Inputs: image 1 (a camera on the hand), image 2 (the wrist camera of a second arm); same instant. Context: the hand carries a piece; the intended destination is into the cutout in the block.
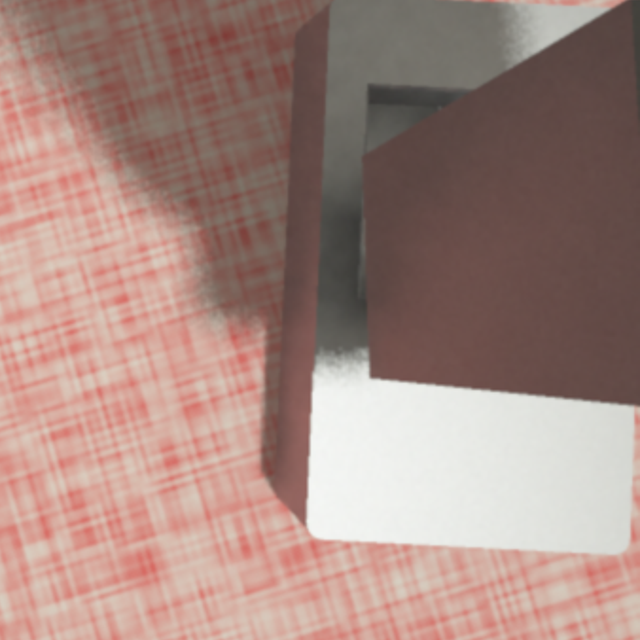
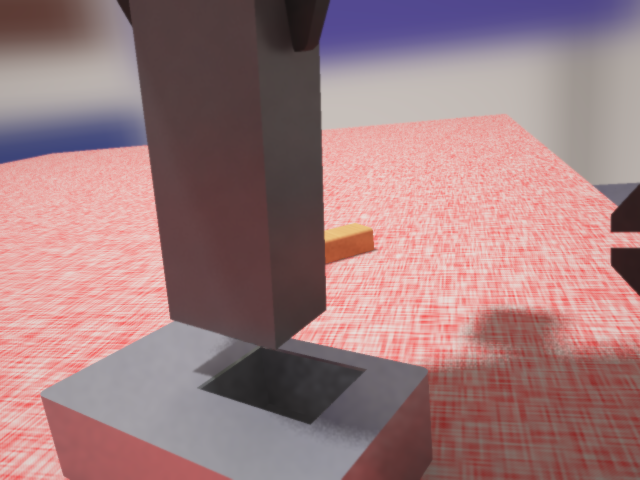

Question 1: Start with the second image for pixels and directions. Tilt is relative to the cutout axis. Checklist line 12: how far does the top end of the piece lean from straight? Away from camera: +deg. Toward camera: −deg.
-3°

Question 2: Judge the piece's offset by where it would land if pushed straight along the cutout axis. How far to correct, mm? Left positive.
-6.1 mm

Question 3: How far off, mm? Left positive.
6.1 mm

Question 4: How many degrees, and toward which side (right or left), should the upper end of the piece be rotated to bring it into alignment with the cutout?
4° to the left

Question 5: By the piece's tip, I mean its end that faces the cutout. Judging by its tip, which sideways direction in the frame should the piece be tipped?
Right

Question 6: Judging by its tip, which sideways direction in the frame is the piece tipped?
Left

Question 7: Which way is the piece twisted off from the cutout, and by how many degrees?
Counterclockwise, 3°

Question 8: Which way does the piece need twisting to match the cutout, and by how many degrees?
Clockwise, 3°

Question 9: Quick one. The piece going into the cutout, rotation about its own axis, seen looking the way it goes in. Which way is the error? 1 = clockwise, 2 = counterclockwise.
2

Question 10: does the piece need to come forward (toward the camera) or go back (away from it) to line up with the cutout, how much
forward, 11.2 mm
